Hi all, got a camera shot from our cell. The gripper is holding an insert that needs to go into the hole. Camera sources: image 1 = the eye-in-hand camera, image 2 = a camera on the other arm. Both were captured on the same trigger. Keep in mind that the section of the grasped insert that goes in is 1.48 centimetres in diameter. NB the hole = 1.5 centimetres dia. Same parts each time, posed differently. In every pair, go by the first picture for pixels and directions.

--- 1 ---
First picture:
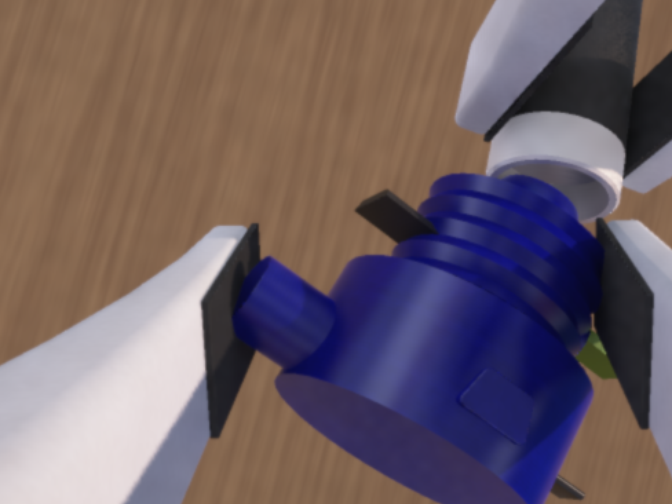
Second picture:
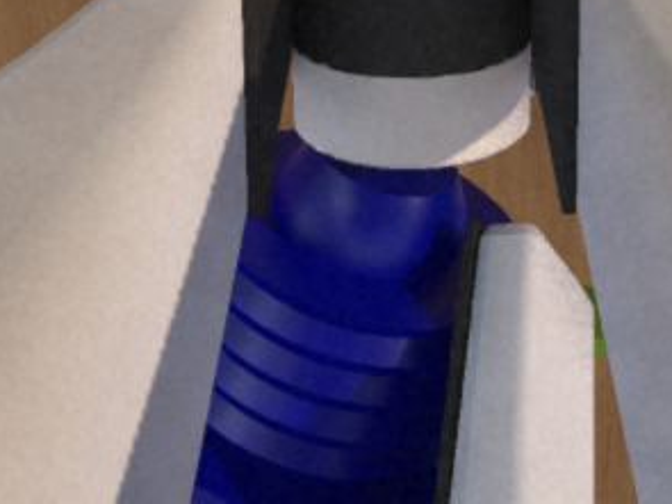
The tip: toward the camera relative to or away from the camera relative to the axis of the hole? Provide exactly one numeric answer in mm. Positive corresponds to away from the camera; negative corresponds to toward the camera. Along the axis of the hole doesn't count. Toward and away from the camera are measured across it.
-1

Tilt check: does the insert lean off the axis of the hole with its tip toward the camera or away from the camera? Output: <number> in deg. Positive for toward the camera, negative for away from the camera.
+0.2

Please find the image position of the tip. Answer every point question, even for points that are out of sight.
(538, 201)

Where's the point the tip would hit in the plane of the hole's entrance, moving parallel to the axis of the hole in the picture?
(541, 186)

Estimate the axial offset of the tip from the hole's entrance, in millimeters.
2 mm

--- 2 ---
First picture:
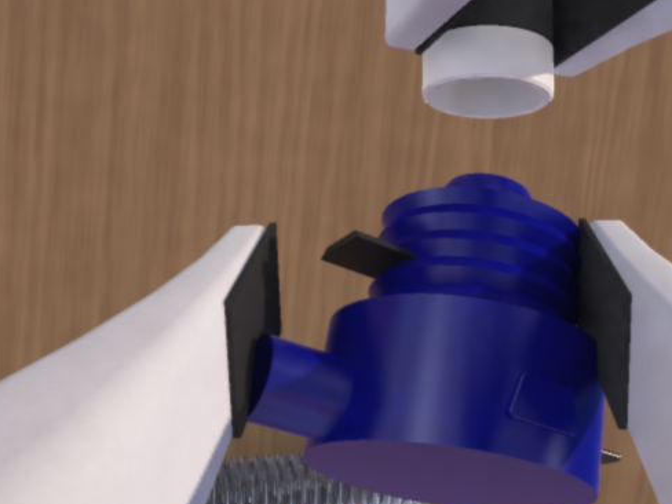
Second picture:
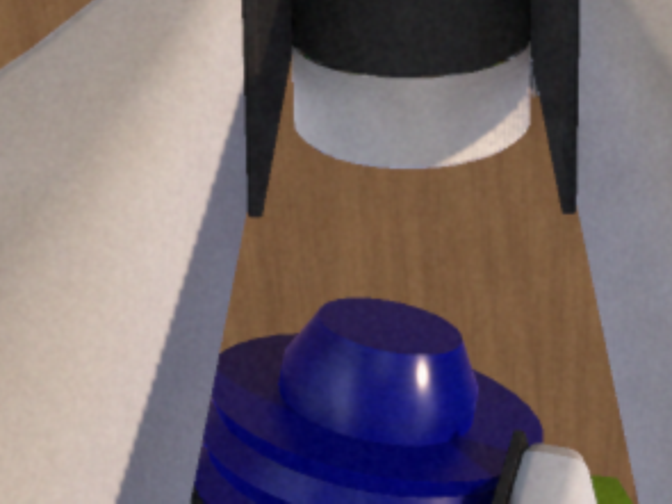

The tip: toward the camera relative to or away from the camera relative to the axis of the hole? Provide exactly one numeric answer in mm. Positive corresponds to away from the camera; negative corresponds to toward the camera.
-4

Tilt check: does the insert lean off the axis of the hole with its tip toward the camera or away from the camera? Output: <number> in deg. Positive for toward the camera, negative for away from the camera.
-13.1

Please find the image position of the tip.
(488, 193)

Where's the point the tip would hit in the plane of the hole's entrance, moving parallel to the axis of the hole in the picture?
(488, 87)

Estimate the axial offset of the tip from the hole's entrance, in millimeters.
14 mm

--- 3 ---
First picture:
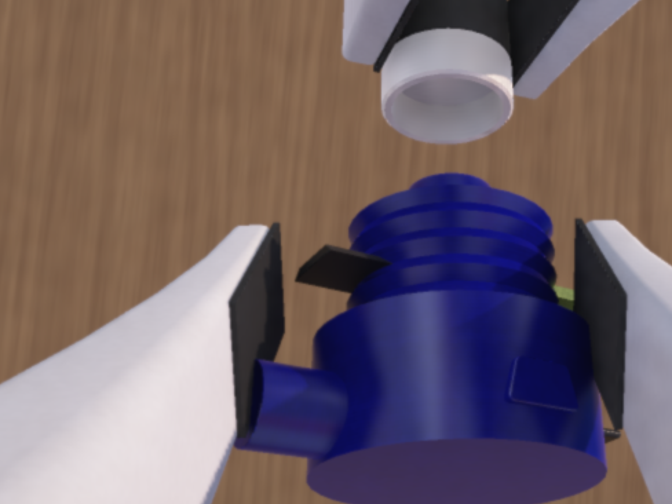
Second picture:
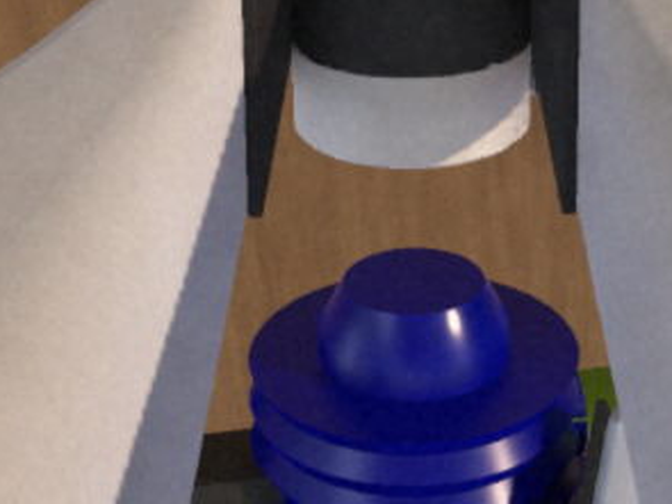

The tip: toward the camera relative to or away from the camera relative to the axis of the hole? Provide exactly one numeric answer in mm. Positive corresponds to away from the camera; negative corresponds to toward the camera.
0

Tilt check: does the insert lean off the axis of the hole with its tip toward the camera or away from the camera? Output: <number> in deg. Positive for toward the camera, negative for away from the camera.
0.0

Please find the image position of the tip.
(449, 194)

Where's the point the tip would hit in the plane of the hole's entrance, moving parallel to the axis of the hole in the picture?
(447, 110)

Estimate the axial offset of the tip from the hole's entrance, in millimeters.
13 mm

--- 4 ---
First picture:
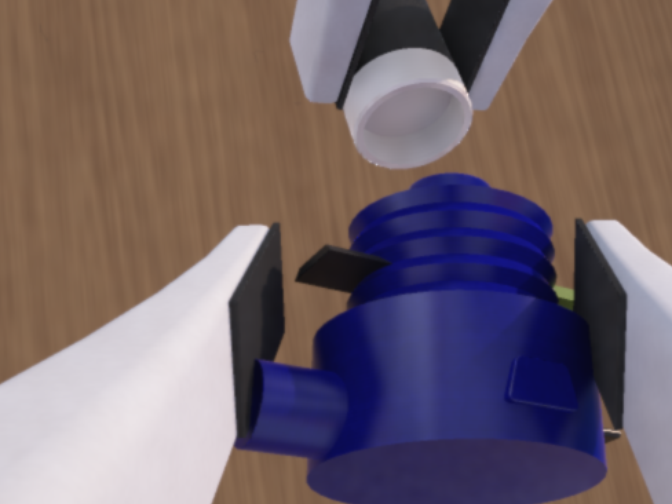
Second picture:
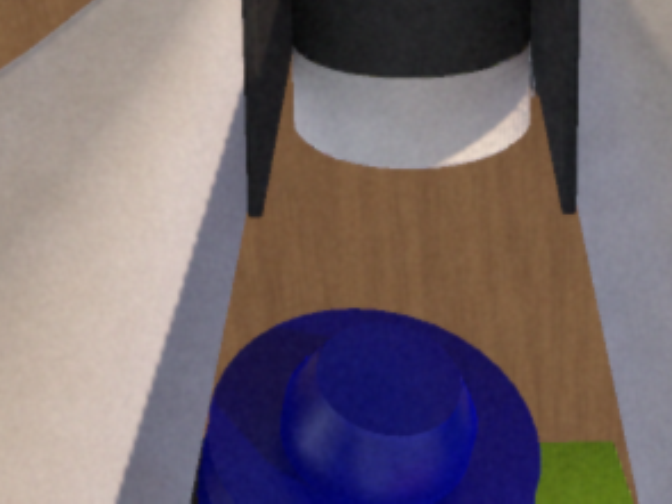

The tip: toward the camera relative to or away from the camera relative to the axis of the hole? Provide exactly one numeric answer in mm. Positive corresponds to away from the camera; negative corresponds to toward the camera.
-5

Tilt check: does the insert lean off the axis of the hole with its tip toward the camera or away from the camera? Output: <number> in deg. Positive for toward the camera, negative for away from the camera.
+8.1

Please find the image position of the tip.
(449, 194)

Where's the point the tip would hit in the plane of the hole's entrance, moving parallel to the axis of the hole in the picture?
(412, 99)

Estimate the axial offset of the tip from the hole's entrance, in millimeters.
18 mm

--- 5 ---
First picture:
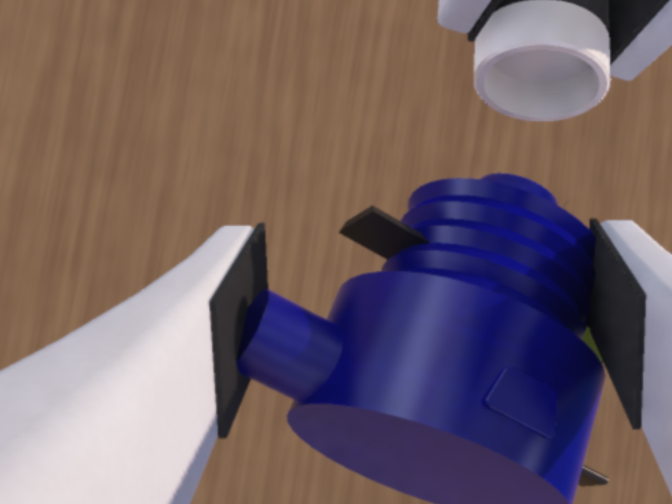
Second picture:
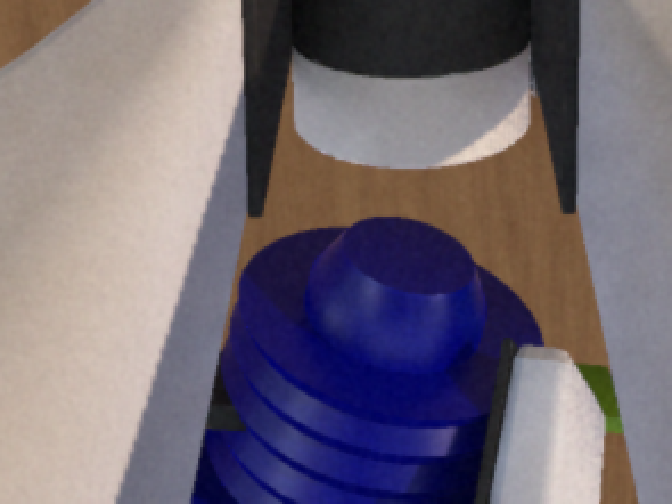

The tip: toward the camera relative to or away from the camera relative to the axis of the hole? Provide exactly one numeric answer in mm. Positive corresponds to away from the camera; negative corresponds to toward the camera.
+5

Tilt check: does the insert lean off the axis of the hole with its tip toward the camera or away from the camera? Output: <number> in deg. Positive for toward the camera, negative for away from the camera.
-0.8

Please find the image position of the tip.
(517, 197)

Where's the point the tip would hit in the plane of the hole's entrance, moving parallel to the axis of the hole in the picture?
(519, 108)

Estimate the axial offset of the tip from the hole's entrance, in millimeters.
14 mm
